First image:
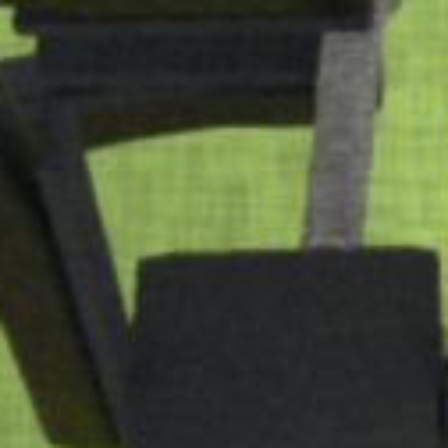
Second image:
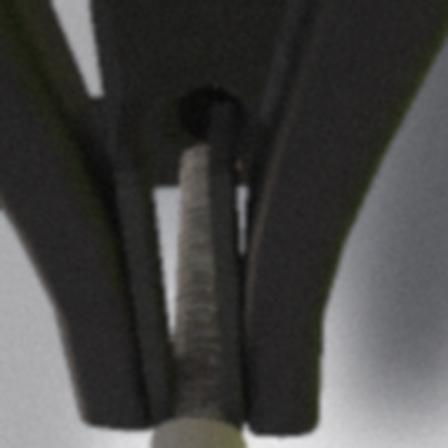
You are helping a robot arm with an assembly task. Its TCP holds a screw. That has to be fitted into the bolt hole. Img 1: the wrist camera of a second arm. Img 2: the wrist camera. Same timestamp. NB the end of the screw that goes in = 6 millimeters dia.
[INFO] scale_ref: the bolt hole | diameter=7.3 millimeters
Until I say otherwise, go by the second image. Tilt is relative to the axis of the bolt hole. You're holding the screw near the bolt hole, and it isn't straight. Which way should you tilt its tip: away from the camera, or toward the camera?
away
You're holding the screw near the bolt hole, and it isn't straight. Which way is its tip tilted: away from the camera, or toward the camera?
toward
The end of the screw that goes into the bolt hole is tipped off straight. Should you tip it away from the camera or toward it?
away
